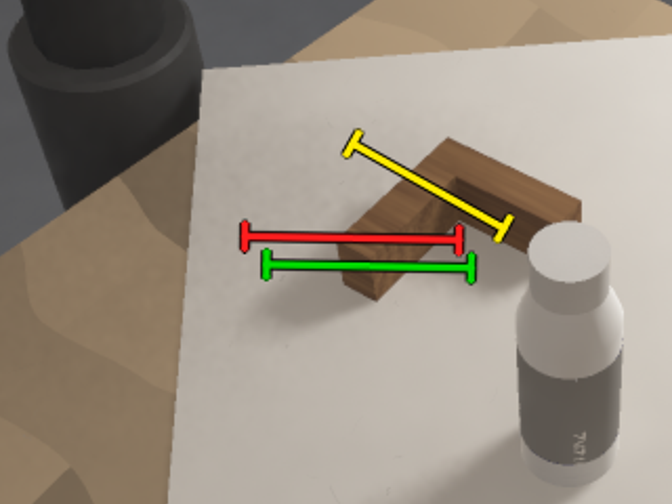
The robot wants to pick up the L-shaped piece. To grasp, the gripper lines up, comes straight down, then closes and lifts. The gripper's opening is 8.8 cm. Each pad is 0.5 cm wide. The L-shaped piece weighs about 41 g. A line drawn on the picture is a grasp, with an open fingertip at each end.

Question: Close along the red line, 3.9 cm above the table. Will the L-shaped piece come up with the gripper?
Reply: No
